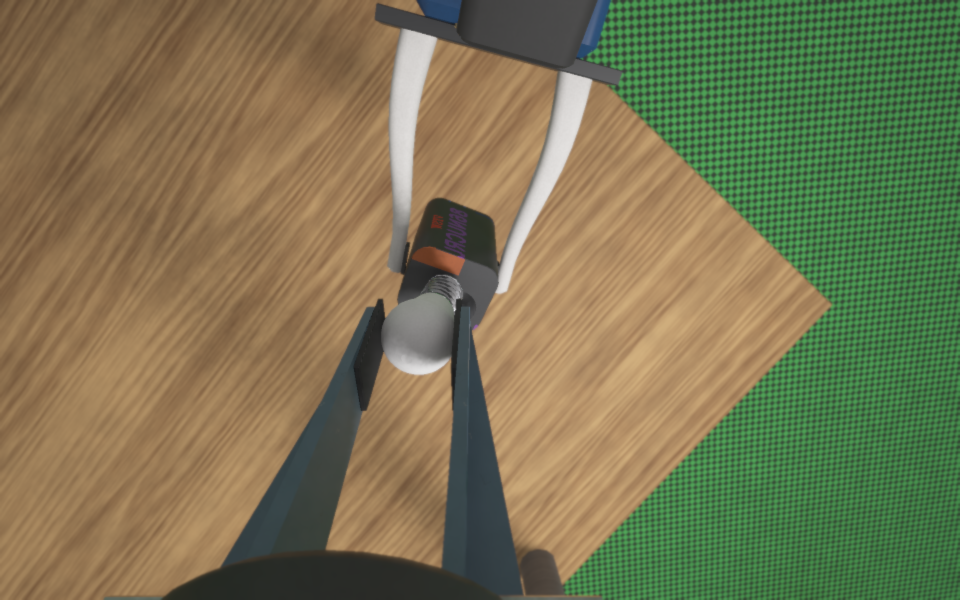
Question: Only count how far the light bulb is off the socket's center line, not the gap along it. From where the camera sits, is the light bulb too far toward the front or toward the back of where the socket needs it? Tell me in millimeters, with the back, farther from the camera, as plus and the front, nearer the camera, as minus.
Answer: -11 mm
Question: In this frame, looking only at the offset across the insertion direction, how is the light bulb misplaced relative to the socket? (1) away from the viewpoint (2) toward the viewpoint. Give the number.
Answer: 2
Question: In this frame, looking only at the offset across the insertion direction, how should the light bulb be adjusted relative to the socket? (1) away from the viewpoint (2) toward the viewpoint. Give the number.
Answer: 1
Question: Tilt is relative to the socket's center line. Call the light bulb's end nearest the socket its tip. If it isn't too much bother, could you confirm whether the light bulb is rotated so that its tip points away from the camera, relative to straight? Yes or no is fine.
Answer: No
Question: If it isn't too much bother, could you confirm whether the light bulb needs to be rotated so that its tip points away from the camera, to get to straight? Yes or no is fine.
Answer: Yes
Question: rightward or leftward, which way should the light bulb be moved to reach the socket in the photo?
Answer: rightward
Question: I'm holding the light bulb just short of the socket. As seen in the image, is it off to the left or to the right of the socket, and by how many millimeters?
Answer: To the left, 6 mm
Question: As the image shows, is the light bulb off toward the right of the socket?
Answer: No
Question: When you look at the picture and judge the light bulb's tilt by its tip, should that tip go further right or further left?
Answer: The tip should go further left.
